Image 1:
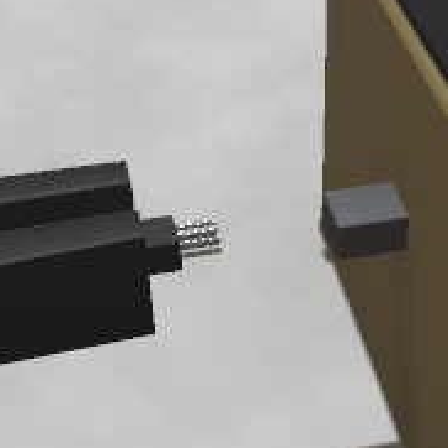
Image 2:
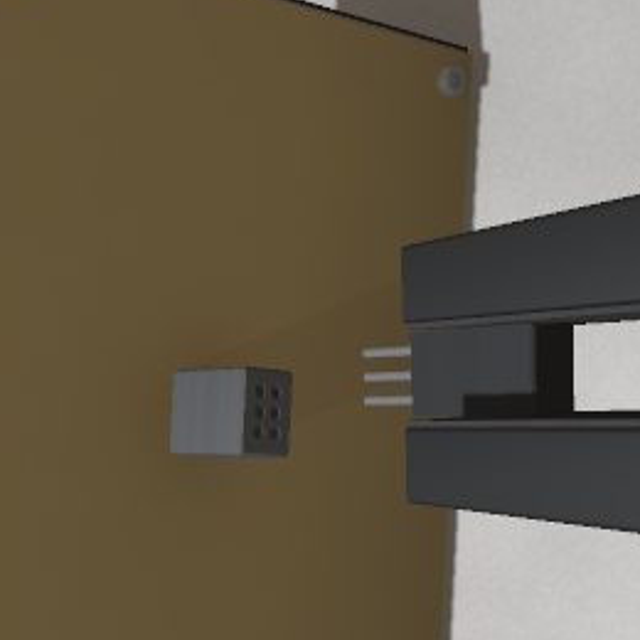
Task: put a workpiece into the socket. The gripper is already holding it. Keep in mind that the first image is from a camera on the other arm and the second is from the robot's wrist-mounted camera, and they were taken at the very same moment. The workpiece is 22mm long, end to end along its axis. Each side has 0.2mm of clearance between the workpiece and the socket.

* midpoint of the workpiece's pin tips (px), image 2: (375, 376)
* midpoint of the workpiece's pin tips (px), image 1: (218, 236)
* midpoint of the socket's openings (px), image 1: (330, 226)
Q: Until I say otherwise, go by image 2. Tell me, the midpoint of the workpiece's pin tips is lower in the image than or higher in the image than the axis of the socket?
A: higher
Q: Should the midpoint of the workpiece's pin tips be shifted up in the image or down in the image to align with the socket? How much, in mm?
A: down, 4 mm
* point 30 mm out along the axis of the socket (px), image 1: (170, 251)
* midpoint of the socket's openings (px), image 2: (267, 412)
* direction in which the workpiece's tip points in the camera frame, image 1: [0.99, -0.16, 0.06]
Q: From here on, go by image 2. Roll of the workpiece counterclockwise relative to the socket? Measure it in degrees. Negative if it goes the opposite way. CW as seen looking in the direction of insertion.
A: +6
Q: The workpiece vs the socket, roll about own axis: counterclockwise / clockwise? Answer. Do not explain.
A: counterclockwise
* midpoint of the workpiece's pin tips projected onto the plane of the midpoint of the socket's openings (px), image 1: (335, 217)
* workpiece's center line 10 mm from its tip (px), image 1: (162, 244)
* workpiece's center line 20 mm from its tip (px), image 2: (535, 369)
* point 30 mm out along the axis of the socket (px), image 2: (467, 409)
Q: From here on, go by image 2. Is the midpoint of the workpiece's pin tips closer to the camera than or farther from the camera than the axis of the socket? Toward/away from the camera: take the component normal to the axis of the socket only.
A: closer
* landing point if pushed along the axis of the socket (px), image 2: (239, 382)
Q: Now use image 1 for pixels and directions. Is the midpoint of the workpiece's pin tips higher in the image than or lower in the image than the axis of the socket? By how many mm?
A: higher, 1 mm
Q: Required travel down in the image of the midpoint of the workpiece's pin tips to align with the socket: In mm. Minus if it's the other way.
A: +1
